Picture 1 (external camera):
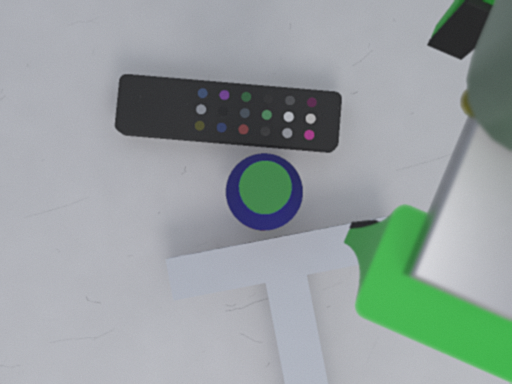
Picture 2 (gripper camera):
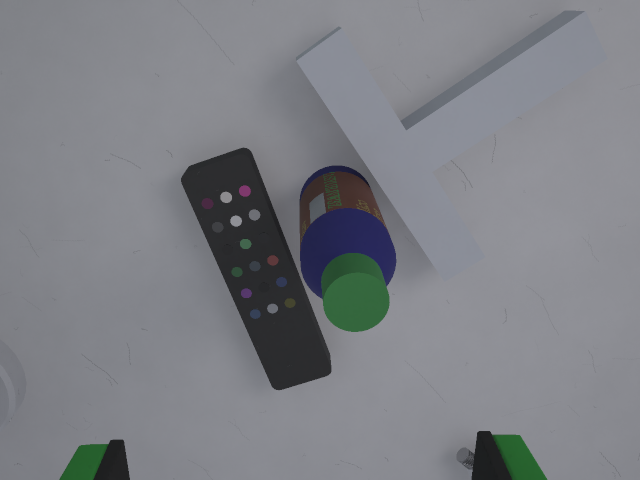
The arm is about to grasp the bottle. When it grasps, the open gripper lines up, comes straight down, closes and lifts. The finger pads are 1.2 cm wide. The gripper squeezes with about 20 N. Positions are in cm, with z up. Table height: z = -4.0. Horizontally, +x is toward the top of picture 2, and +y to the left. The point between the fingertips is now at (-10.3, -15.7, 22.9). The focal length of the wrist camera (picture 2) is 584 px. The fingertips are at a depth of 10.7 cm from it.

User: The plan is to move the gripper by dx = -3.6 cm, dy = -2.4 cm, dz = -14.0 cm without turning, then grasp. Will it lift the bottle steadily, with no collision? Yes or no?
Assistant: Yes
